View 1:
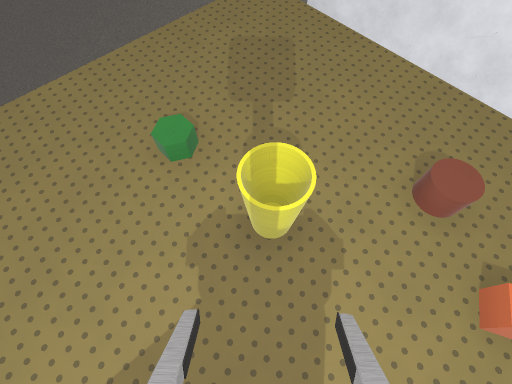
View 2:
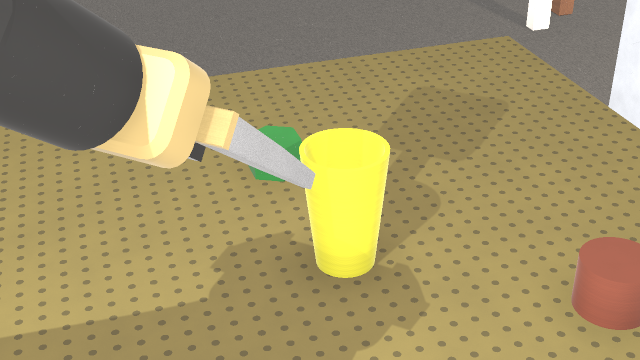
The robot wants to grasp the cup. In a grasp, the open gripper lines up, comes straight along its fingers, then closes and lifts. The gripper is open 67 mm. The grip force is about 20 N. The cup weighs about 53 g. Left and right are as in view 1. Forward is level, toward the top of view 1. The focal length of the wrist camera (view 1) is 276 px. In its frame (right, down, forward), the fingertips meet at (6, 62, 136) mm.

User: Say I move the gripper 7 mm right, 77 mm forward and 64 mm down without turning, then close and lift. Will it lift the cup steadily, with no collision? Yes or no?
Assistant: No

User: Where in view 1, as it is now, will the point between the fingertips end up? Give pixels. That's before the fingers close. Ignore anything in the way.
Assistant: (272, 219)

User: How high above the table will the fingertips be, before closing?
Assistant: 70 mm

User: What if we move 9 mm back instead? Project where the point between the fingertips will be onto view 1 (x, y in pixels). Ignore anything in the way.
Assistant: (267, 338)

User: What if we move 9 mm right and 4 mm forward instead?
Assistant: (285, 308)

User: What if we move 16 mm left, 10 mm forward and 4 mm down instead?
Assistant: (236, 297)

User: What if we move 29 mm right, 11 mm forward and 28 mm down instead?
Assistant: (314, 300)
